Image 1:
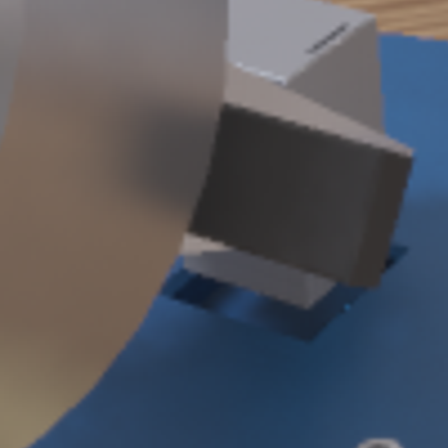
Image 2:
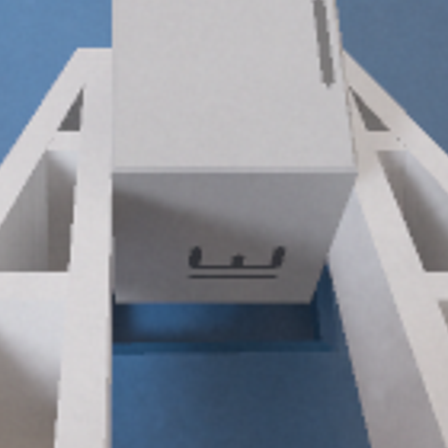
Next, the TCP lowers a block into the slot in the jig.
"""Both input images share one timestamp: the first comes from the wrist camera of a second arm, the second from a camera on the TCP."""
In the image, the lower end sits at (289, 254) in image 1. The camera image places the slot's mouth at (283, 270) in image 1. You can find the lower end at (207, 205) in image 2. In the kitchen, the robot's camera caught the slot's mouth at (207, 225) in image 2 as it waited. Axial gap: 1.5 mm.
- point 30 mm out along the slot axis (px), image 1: (262, 60)
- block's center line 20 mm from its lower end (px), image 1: (276, 116)
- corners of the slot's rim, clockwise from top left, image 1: (166, 289), (262, 210), (397, 251), (305, 334)
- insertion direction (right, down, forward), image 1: [-0.01, 0.83, 0.56]
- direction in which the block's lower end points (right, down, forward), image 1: [-0.01, 0.83, 0.56]
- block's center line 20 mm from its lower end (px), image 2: (219, 120)
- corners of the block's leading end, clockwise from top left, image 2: (116, 117), (290, 117), (309, 303), (114, 303)
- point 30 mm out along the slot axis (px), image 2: (225, 93)
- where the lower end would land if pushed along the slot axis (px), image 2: (206, 211)
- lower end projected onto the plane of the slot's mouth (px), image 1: (290, 264)
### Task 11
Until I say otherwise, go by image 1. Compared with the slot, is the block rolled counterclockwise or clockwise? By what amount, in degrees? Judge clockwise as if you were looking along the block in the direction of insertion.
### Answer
0.9° clockwise
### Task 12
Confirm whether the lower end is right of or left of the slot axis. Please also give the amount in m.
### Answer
0.0009 m right
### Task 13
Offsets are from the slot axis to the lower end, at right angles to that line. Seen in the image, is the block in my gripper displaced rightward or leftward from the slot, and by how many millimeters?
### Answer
Rightward, 0.9 mm
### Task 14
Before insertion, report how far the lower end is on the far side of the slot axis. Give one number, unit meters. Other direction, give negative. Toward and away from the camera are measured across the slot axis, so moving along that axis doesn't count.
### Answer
+0.0011
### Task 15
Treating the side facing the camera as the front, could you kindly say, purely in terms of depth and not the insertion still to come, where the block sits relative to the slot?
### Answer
Behind it
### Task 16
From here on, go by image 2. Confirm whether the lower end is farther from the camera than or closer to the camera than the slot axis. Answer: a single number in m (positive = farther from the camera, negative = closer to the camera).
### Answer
+0.0014
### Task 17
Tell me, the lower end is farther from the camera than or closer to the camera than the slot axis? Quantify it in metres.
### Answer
0.0014 m farther
